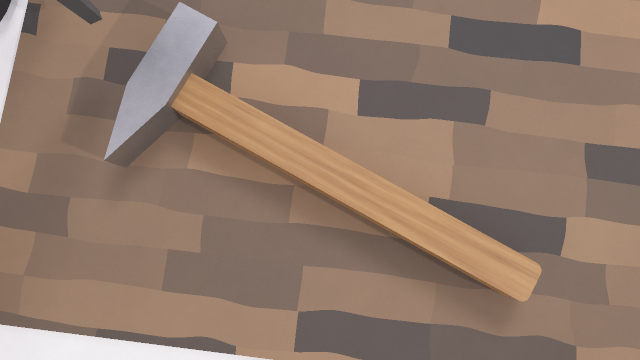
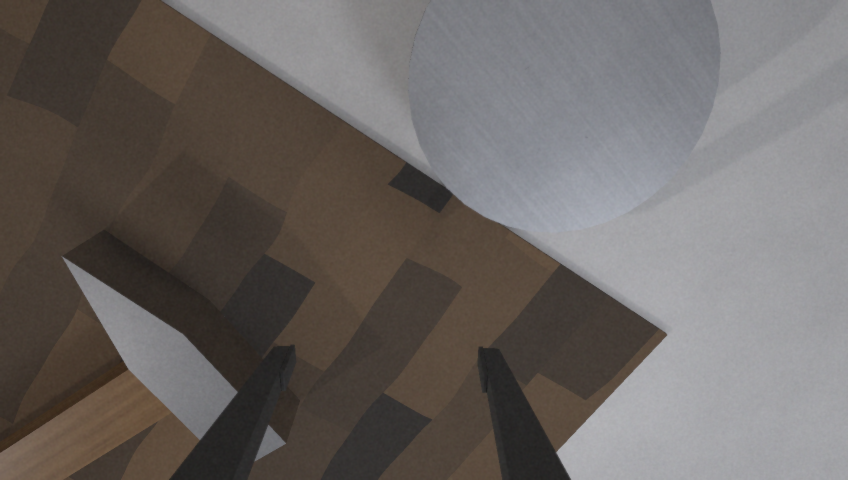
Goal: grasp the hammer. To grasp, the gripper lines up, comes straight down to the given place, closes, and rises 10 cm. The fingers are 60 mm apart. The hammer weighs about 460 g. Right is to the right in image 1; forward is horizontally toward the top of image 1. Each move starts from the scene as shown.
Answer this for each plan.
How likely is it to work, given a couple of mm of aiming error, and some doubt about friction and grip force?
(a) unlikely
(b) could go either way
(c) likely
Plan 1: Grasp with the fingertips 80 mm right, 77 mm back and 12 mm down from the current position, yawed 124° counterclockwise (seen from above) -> a
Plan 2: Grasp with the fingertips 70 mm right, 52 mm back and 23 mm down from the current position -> a
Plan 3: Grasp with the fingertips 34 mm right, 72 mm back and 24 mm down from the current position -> b
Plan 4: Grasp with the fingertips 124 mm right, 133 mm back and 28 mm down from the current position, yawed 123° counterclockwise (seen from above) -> a
